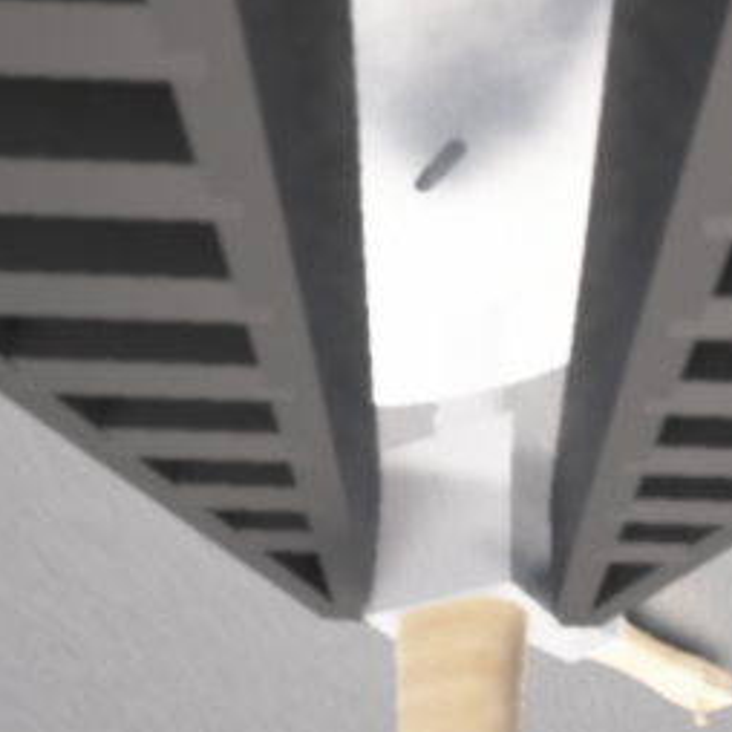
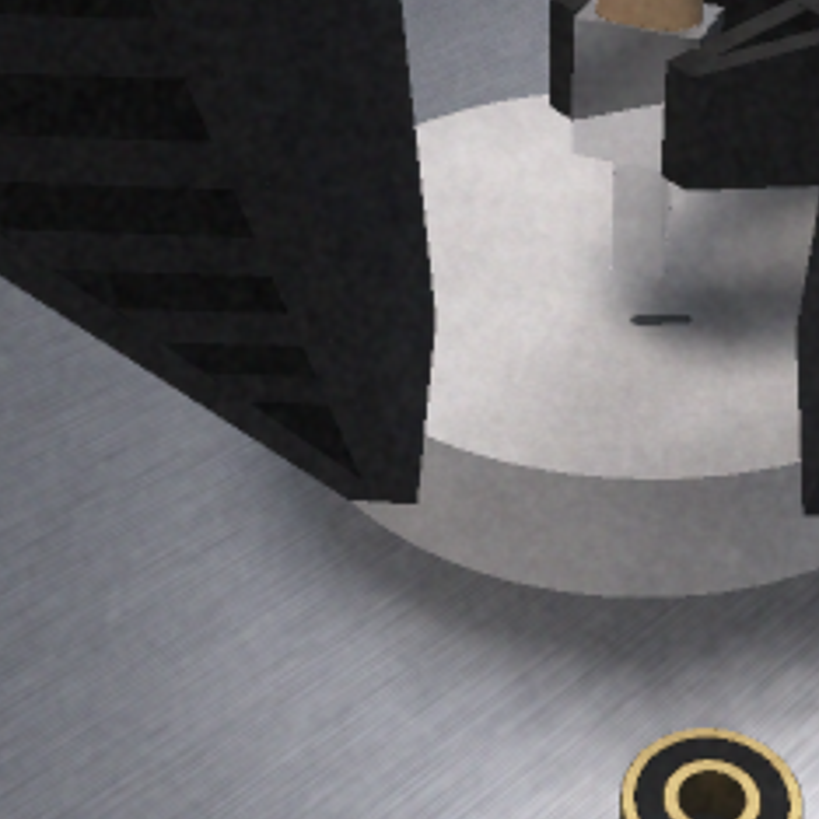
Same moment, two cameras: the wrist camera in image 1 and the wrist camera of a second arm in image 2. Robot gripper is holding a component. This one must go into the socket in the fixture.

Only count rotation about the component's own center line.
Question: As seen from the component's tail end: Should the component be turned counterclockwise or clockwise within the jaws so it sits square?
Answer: clockwise
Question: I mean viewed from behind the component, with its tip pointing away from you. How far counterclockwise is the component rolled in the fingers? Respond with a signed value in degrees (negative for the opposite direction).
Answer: 32
